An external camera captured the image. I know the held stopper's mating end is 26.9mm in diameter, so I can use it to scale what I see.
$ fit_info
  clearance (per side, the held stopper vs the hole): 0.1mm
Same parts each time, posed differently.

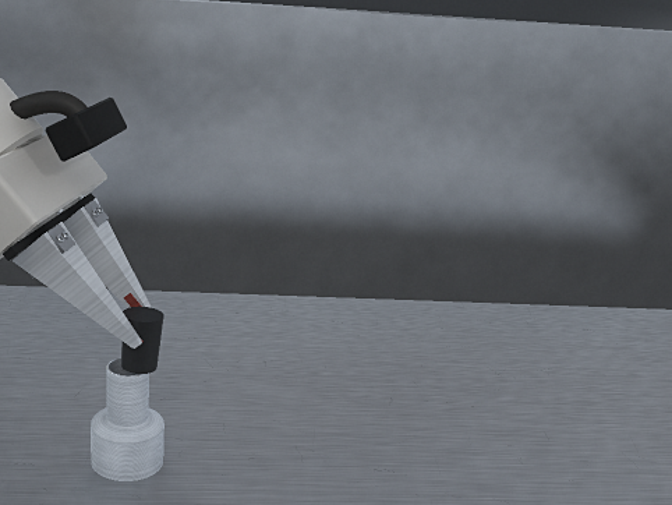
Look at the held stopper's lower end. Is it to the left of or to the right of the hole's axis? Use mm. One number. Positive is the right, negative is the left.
7.9
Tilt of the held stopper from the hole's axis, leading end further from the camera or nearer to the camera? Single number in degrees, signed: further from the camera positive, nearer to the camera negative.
-2.6
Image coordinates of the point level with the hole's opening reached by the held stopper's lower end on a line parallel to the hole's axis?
[139, 368]
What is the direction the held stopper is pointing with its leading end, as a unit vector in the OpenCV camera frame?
[-0.12, 0.92, 0.37]
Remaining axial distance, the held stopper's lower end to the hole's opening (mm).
1.8 mm

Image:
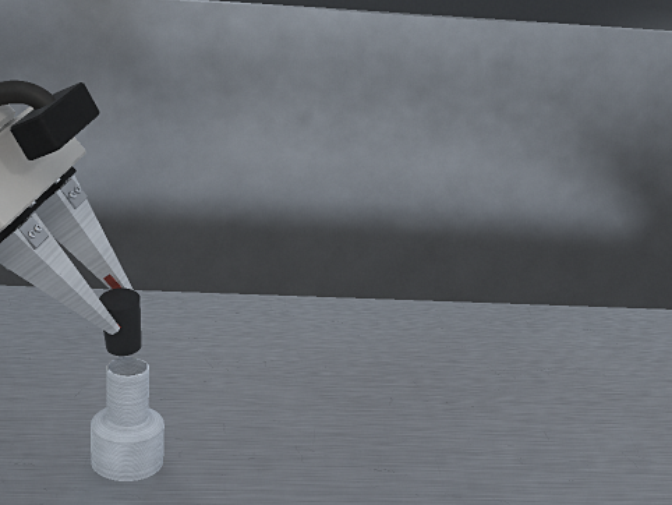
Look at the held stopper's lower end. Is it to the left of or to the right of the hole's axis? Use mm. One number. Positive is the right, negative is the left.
-3.0
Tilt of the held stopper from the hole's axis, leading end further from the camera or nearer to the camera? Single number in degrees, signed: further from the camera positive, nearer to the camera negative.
8.9
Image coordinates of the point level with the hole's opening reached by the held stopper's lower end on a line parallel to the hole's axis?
[123, 359]
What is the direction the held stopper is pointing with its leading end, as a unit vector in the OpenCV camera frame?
[-0.01, 0.83, 0.56]
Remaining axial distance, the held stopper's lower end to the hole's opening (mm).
10.8 mm

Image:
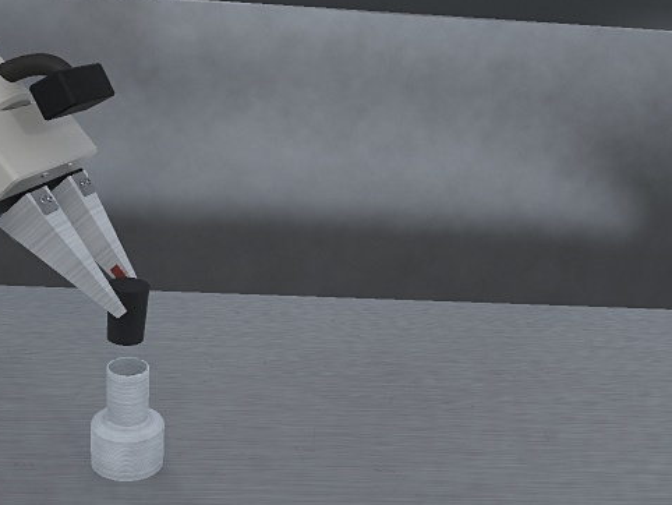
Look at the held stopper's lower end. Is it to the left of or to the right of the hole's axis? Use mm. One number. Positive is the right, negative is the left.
-2.0
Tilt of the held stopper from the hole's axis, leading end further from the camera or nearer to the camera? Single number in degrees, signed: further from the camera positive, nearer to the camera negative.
-1.5
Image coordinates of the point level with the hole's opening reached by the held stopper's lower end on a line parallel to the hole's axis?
[125, 370]
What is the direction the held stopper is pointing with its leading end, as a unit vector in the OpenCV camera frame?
[-0.12, 0.92, 0.38]
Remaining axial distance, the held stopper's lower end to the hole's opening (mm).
25.0 mm

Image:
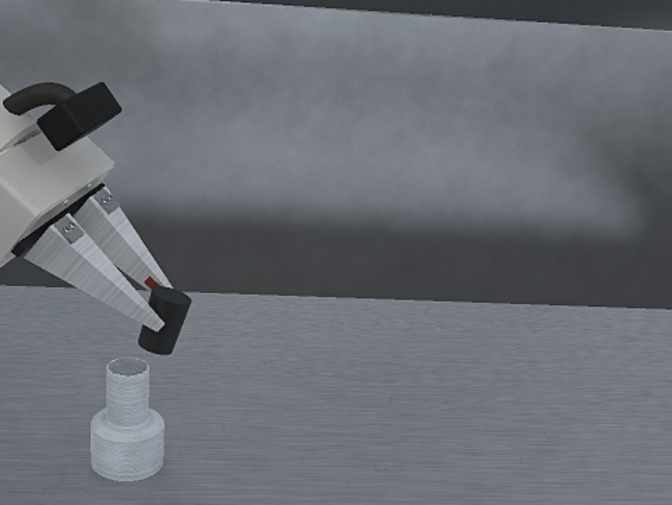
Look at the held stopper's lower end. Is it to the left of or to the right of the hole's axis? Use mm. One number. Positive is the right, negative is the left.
18.8
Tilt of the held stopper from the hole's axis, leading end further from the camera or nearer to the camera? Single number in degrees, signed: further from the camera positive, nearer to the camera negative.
-2.7
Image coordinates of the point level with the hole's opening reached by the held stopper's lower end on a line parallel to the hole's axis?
[154, 370]
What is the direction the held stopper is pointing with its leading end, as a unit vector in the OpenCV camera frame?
[-0.33, 0.89, 0.32]
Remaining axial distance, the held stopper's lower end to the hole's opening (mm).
19.1 mm

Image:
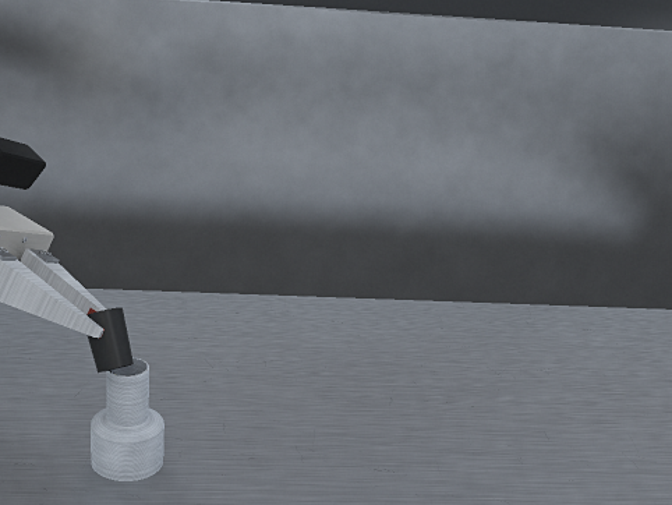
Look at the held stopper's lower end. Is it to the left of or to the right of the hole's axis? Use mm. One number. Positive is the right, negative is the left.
-8.3
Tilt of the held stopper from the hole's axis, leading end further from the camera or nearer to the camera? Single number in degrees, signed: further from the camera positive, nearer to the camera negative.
-29.8
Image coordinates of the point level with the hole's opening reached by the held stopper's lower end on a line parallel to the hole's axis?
[115, 377]
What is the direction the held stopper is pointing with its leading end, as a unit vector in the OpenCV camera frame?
[0.24, 0.97, -0.04]
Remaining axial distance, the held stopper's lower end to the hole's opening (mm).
7.2 mm

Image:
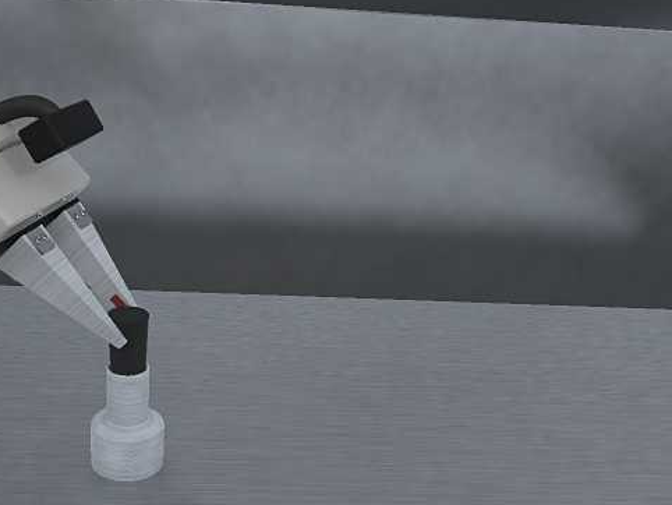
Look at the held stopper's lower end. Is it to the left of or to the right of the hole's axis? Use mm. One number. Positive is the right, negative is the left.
0.0
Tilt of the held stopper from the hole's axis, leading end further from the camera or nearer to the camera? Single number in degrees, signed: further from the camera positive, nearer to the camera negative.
0.0
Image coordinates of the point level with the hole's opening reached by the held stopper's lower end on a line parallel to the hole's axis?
[127, 366]
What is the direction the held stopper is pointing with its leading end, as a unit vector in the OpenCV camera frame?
[-0.07, 0.91, 0.42]
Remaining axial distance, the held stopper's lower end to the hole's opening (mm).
0.8 mm
